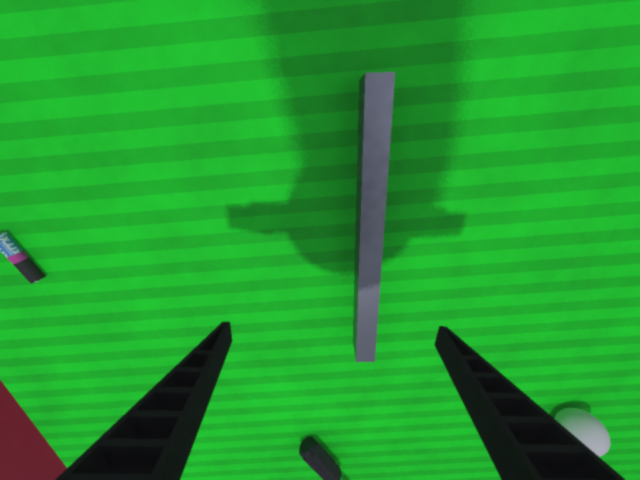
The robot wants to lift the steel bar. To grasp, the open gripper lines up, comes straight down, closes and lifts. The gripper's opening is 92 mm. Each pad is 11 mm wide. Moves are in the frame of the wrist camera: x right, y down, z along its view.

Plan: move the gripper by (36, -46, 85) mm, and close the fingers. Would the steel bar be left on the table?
No

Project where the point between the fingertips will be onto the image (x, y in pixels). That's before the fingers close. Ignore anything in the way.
(376, 234)

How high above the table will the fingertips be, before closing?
12 mm
